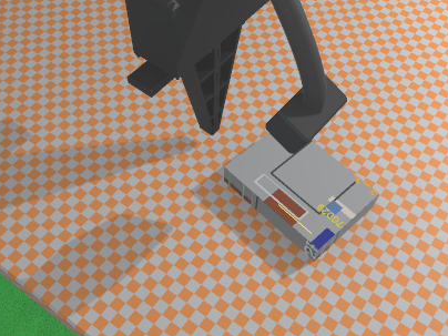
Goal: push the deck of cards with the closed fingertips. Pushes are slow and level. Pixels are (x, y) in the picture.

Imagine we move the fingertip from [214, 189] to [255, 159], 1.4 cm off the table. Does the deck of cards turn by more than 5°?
Yes.

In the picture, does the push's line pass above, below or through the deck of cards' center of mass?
Above it

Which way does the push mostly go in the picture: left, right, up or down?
right
